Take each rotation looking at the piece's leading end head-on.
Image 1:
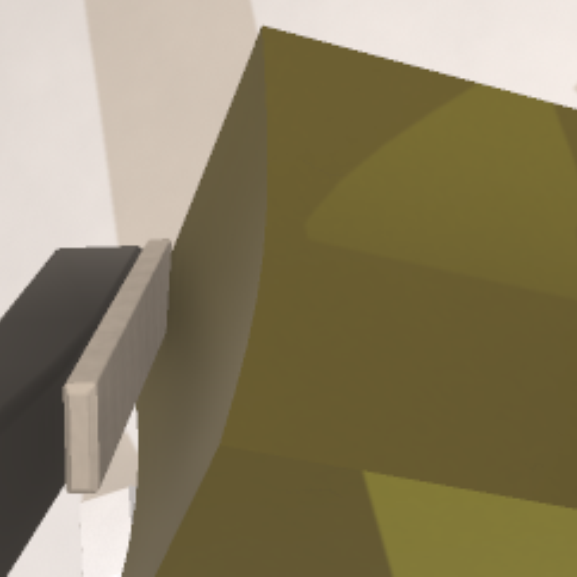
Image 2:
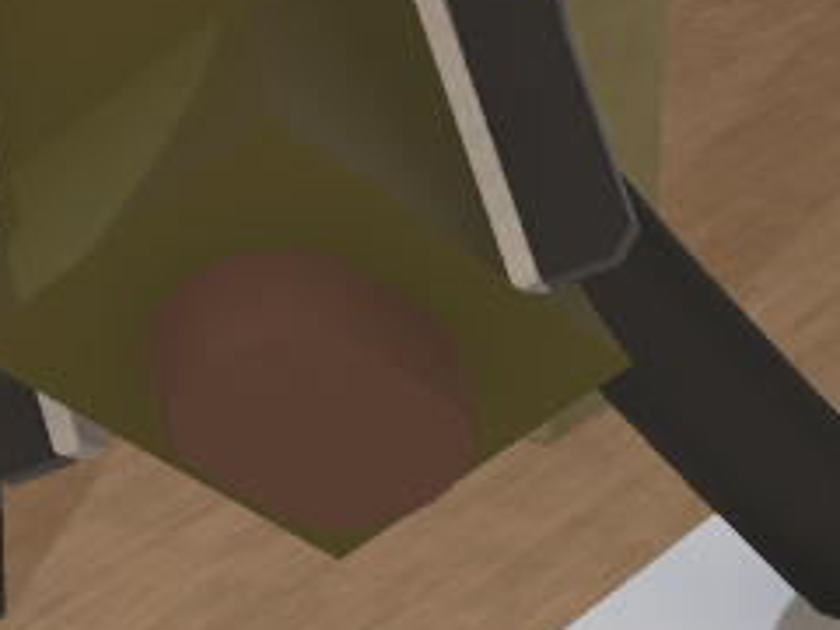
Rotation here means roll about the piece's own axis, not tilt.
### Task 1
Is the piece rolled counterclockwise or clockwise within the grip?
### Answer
Counterclockwise
